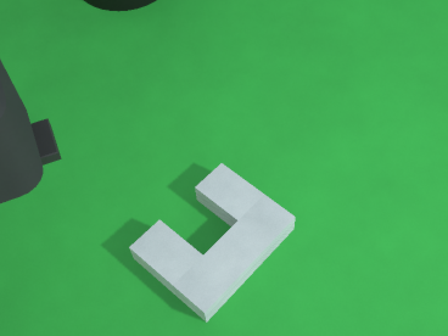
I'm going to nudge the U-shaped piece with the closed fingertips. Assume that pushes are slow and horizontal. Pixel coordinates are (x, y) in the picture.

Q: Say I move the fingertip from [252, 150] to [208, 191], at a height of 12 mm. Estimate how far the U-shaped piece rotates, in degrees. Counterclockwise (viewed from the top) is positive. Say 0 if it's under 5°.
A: 16
